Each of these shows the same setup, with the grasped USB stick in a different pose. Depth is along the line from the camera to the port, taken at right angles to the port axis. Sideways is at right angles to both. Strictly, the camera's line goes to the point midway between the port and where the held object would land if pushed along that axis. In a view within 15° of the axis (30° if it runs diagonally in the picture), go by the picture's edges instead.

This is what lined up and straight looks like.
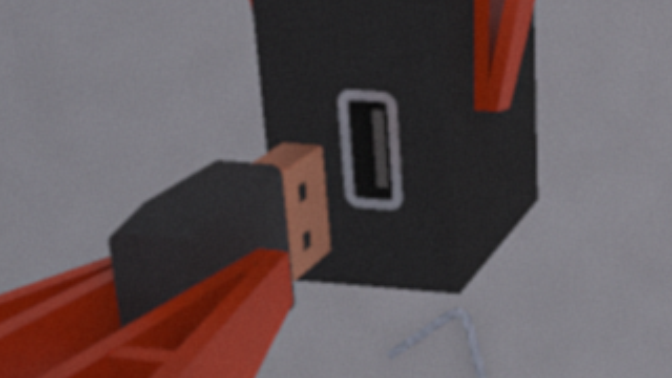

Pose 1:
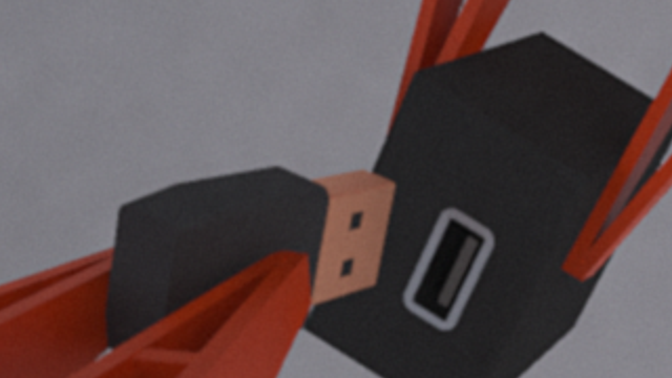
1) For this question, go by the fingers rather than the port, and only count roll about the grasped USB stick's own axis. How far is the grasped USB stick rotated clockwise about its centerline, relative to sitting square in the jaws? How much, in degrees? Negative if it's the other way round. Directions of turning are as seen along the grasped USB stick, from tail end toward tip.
14

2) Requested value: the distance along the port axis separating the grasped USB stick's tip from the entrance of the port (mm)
12.5

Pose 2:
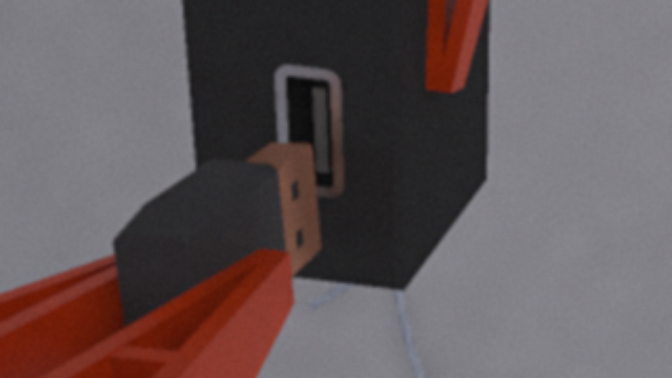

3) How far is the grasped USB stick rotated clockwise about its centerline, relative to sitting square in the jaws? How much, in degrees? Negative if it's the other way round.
0

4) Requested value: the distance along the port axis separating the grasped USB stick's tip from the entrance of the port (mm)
4.6
